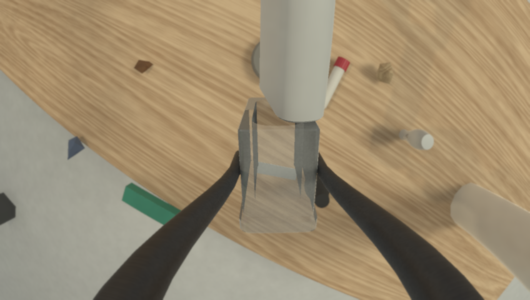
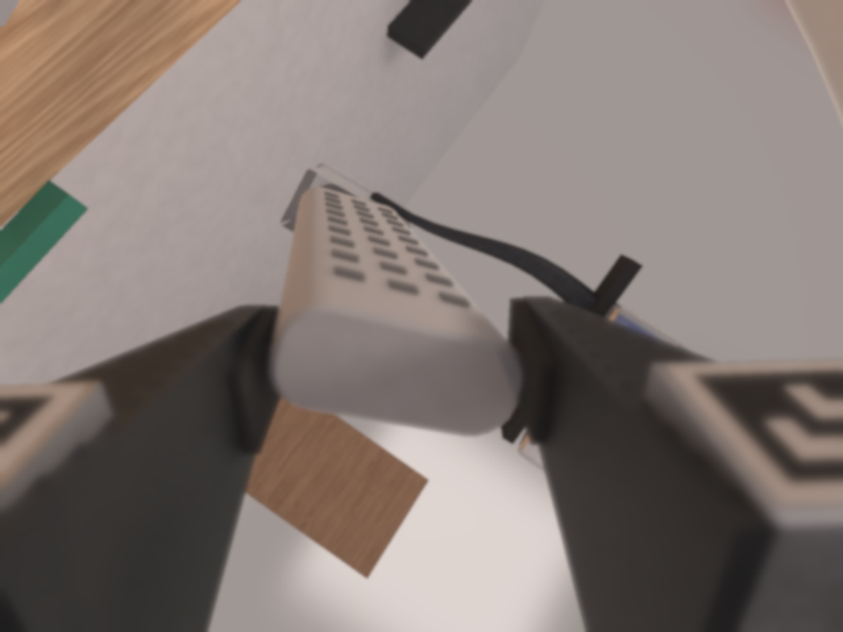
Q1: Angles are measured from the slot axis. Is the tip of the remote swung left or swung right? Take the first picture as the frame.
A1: It's swung left.
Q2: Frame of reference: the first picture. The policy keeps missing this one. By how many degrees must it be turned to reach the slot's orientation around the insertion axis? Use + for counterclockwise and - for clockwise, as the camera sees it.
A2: -13°
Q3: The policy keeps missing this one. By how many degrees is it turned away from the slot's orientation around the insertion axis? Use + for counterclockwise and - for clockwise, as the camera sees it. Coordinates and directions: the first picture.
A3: 13°
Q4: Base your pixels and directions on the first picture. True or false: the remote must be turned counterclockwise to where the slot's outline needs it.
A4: False
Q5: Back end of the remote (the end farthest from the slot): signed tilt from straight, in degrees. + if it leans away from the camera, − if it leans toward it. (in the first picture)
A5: -10°
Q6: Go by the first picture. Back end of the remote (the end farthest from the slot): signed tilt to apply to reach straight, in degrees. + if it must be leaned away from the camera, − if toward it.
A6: 10°
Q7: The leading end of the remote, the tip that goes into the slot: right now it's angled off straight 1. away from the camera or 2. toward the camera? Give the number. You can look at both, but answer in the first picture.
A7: 1
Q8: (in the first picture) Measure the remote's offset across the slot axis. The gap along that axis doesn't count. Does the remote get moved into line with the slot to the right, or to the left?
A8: left
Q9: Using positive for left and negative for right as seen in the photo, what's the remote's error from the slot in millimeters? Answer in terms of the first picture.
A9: -4.1 mm
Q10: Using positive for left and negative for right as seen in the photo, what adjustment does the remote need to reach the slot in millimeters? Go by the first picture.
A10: +4.1 mm
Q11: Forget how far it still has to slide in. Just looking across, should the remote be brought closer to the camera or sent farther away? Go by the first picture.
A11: closer
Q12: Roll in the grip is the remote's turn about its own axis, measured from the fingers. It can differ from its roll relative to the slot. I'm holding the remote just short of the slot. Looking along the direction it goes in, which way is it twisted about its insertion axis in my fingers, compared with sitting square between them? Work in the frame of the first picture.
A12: Clockwise
